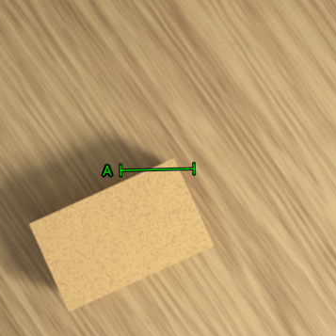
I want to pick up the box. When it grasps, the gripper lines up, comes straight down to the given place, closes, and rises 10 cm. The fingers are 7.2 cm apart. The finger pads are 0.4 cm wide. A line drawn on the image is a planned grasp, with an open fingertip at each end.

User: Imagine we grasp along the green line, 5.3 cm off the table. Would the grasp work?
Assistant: No
